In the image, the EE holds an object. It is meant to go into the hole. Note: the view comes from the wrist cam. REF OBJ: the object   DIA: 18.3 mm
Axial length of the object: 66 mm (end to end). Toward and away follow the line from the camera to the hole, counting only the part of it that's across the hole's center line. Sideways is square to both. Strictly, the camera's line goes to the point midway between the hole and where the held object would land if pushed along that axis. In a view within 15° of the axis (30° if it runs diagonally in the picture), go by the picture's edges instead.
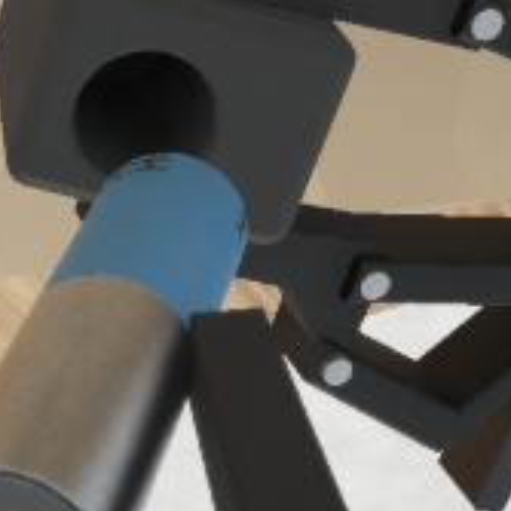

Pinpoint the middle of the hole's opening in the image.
[145, 120]

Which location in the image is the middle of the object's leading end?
[172, 220]

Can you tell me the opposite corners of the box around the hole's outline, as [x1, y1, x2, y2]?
[74, 52, 217, 186]

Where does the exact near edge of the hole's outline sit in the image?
[122, 57]

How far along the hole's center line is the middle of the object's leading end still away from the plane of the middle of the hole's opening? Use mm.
21.5 mm

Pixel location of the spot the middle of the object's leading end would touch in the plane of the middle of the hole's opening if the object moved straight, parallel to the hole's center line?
[148, 152]

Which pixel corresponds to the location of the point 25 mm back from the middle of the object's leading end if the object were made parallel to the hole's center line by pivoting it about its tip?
[208, 321]

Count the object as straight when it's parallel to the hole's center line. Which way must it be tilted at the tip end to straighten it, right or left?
left

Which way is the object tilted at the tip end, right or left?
Right

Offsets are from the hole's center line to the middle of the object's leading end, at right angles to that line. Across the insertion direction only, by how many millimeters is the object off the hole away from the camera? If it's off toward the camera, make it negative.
+4.4 mm

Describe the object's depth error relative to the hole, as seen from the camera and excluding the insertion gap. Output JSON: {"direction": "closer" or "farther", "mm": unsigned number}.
{"direction": "farther", "mm": 4.4}

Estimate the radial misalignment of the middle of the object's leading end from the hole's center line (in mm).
4.5 mm
